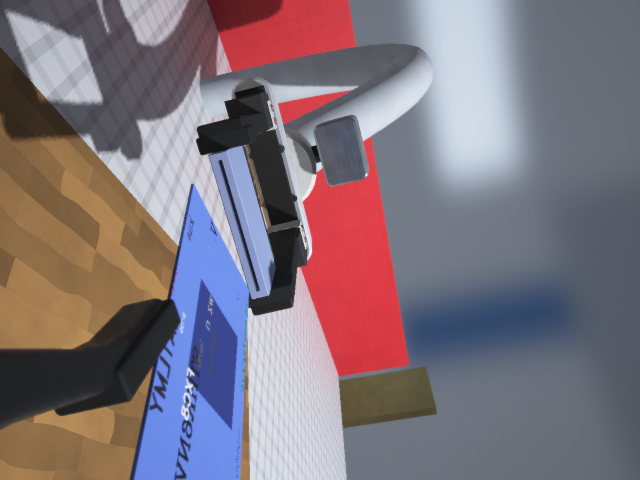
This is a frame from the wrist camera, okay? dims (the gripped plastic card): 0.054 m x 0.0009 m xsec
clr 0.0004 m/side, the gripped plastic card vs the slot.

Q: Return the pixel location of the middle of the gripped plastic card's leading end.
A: (223, 242)
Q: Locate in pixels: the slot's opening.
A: (239, 228)
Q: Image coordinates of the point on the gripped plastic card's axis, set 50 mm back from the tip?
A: (209, 371)
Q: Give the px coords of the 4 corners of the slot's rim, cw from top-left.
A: (218, 162), (222, 161), (259, 289), (255, 290)
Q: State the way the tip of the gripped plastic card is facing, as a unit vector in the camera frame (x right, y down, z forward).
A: [-0.07, -0.70, 0.71]
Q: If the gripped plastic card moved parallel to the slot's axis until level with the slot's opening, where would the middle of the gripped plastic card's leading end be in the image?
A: (233, 228)
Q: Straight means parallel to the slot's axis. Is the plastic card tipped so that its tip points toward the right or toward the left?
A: Its tip points toward the left.
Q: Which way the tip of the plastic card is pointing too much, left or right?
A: It points too much to the left.
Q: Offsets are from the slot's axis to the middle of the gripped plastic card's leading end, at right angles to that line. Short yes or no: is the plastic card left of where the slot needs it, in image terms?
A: Yes
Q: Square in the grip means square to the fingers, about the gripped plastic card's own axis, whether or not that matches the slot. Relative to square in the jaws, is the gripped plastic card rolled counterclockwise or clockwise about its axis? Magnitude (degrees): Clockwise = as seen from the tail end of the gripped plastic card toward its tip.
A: clockwise, 1 deg
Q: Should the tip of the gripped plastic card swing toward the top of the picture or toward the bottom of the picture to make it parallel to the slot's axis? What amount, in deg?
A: down, 29 deg
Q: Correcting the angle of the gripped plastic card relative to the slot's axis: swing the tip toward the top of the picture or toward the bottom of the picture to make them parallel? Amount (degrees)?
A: down, 29 deg
